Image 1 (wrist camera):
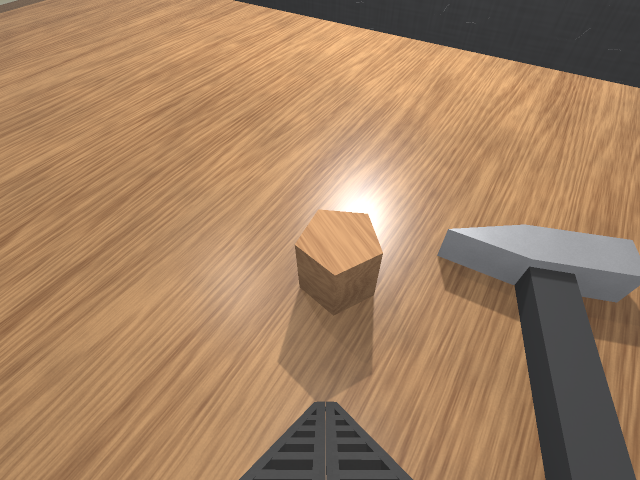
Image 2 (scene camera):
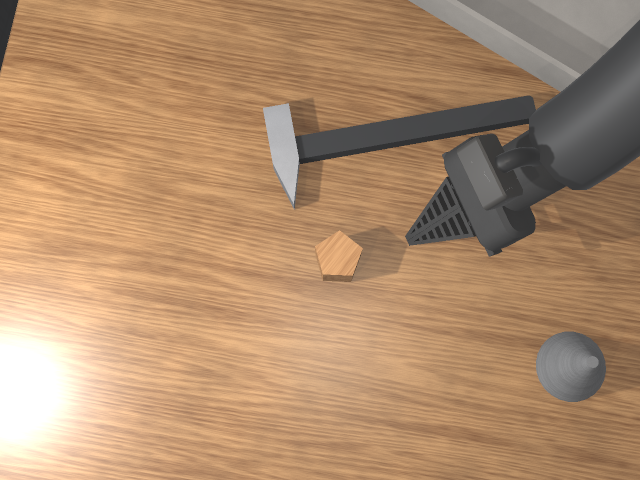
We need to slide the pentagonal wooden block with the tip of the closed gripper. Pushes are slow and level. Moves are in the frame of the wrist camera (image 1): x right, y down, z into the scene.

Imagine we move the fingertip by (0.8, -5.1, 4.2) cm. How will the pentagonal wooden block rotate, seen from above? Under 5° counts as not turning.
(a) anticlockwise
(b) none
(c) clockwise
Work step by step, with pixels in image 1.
The push goes from (325, 406) to (339, 276).
In image 1, it goes mostly up.
The center of mass is at (338, 261). Projected to the push's height, it's at (337, 276).
The push's line passes through the center of mass.
Pushing up, through the center of mass, slides it with almost no turn.
Answer: b

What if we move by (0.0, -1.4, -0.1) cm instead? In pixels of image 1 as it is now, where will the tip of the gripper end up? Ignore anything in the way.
(325, 376)

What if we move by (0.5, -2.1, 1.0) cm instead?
(336, 349)

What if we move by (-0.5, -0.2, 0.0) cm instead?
(312, 402)

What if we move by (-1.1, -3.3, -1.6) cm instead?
(296, 340)
